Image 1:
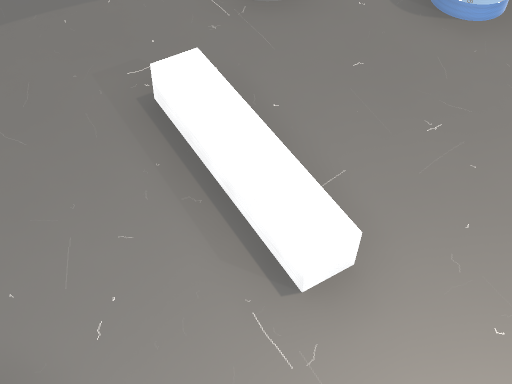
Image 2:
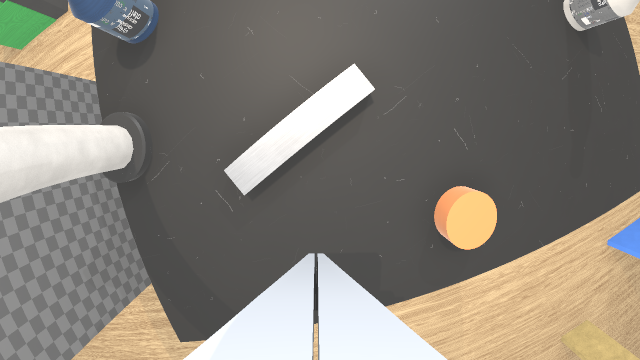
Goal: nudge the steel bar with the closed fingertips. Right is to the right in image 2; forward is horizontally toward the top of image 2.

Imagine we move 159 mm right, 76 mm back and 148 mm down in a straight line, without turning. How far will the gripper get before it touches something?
All the way
